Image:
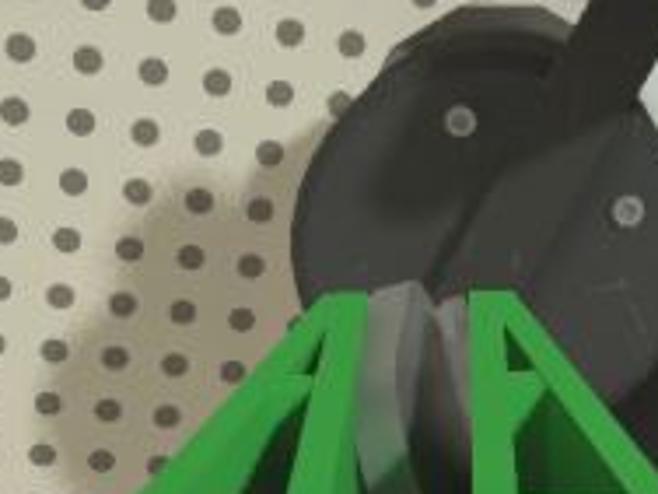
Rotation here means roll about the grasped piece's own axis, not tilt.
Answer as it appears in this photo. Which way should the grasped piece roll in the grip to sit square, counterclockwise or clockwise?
clockwise
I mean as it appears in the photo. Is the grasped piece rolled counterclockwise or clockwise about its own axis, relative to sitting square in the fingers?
counterclockwise
